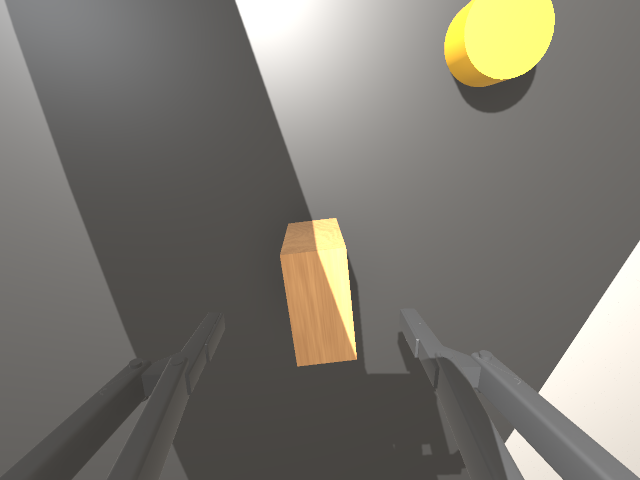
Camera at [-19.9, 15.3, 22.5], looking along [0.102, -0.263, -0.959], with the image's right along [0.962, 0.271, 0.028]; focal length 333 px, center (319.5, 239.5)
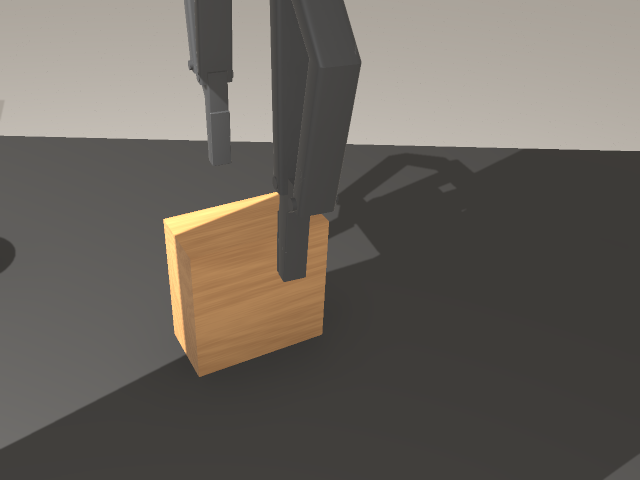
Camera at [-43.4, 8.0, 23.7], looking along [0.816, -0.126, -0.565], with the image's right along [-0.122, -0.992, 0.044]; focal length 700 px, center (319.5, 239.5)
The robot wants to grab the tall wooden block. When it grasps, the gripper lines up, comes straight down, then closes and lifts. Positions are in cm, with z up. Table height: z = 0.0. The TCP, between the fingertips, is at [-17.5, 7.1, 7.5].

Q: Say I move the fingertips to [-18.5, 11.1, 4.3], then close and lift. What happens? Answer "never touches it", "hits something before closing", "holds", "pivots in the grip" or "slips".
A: never touches it
